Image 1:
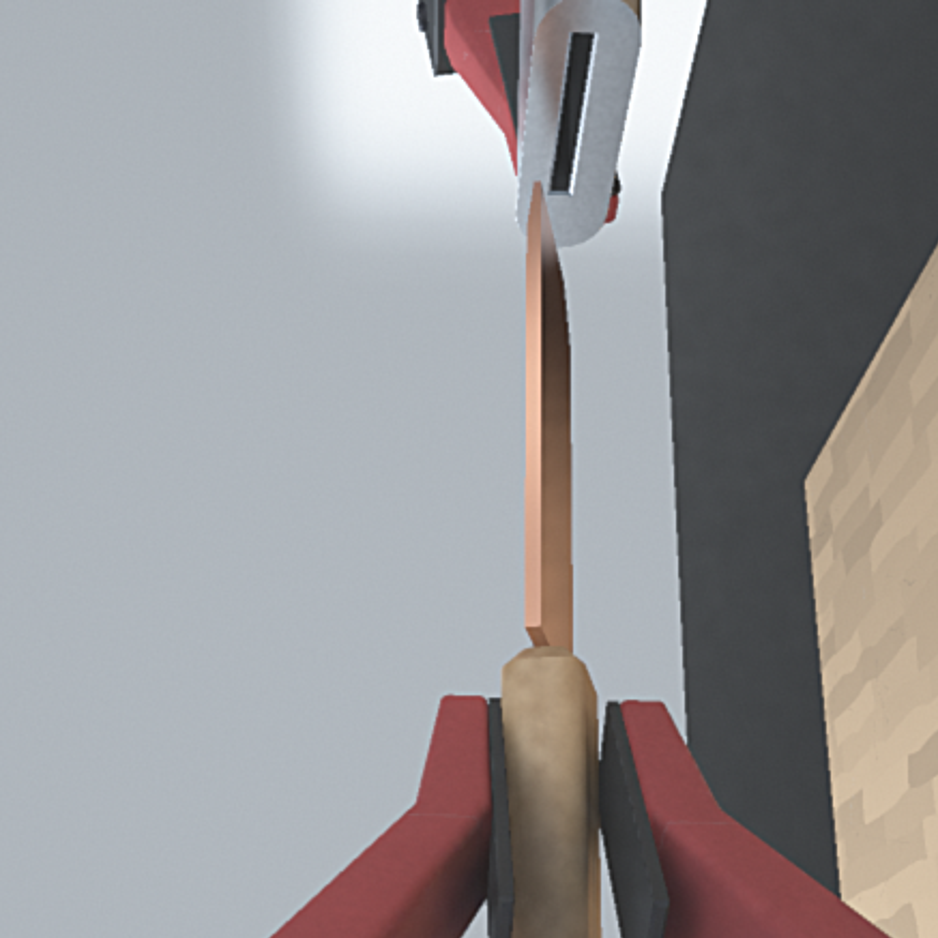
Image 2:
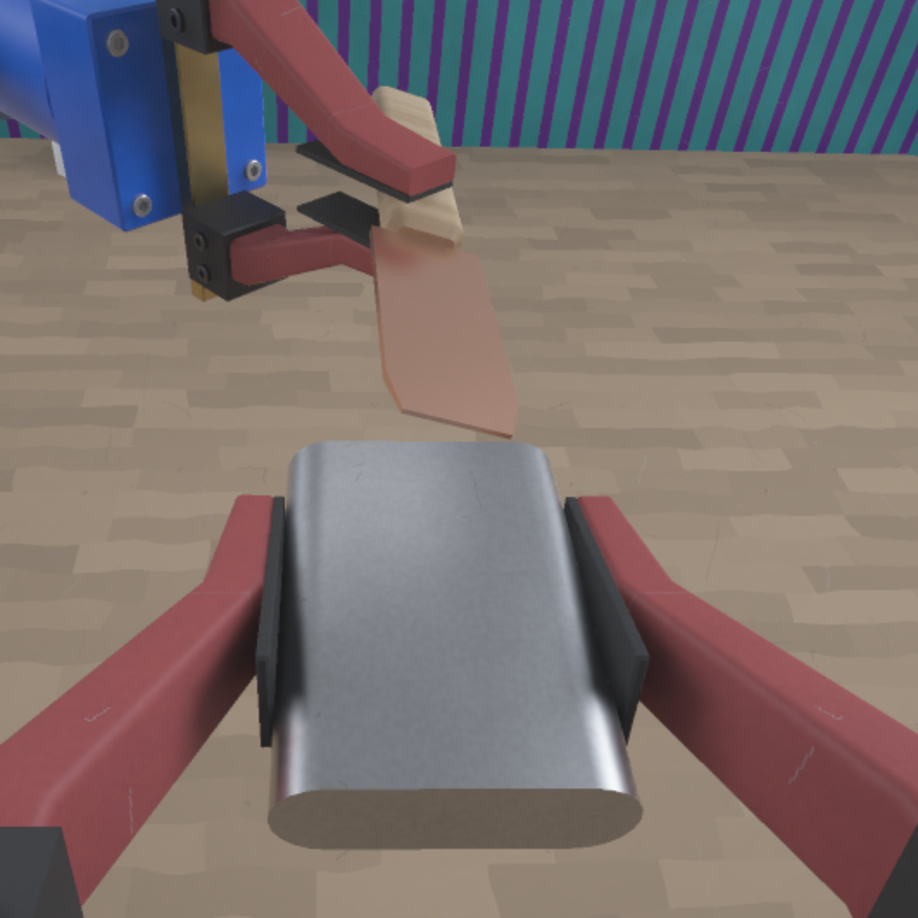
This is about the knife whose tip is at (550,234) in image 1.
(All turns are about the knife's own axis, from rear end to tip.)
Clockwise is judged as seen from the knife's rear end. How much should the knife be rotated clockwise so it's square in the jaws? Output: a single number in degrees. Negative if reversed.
16
